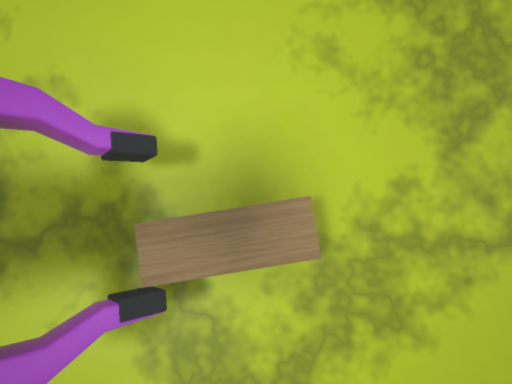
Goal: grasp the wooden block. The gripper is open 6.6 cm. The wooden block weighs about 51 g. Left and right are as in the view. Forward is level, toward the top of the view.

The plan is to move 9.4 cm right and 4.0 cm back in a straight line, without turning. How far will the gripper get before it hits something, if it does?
About 6.1 cm
